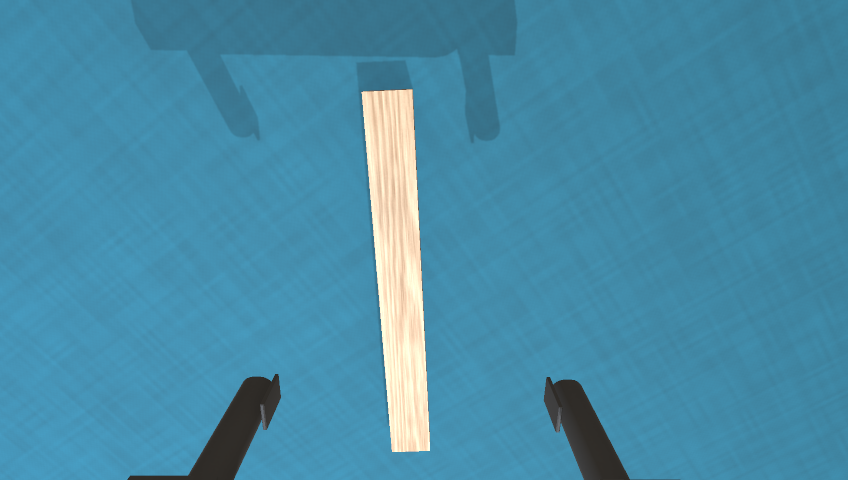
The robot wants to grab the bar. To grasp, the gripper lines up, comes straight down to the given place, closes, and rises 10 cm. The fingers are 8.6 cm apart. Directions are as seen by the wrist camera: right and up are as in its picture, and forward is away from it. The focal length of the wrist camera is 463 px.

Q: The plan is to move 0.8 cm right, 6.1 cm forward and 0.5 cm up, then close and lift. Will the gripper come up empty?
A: Yes

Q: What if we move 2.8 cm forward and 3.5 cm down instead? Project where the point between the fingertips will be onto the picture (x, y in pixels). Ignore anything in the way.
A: (414, 453)

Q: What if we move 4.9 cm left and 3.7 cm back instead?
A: (209, 434)

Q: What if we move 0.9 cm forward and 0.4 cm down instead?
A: (413, 389)
